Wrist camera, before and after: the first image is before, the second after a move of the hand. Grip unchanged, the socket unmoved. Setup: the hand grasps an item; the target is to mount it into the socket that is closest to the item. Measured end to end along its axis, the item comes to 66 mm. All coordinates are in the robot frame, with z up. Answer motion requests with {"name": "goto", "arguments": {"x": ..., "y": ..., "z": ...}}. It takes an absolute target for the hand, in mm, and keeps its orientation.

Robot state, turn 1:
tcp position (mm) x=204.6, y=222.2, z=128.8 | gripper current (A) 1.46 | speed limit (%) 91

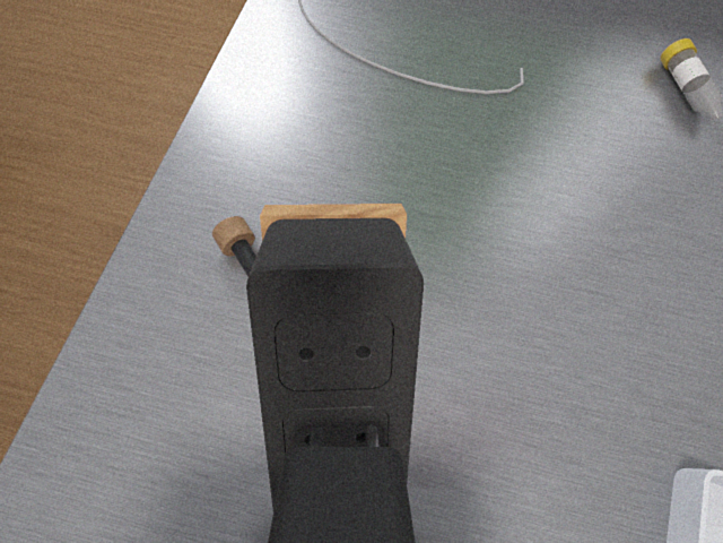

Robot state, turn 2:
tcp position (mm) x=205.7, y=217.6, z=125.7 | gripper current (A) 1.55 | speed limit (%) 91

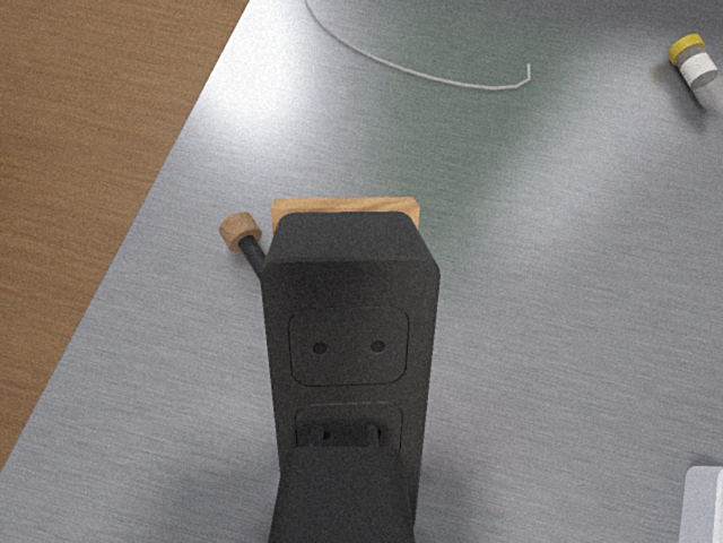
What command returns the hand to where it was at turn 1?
{"name": "goto", "arguments": {"x": 204.6, "y": 222.2, "z": 128.8}}
